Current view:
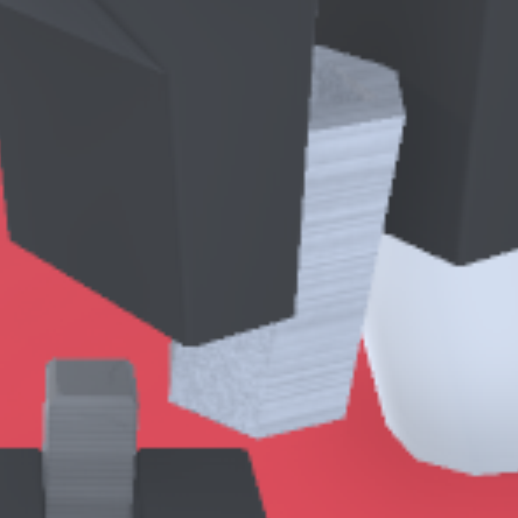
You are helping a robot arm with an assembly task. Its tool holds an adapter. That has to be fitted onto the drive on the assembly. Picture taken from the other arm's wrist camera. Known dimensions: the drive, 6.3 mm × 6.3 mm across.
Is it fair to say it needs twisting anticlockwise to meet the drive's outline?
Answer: No
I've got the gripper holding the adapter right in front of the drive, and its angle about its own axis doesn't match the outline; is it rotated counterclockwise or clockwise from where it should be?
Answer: It's rotated 25° counterclockwise from where it should be.
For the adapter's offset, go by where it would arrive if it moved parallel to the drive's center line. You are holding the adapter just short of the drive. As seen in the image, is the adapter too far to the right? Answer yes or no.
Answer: Yes
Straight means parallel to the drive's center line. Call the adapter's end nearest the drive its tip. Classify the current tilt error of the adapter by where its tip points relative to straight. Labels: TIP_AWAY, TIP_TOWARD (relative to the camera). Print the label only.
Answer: TIP_AWAY
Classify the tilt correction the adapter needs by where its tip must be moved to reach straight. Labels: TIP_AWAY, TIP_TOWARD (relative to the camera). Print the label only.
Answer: TIP_TOWARD
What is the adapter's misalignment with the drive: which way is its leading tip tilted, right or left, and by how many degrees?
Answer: Left, 2 degrees
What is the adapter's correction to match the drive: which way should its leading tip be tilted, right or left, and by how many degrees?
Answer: Right, 2 degrees
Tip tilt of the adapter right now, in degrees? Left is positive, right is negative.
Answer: +2°
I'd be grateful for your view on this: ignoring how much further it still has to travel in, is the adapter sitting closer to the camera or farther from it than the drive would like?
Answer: closer
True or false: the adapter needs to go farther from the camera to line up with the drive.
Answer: True
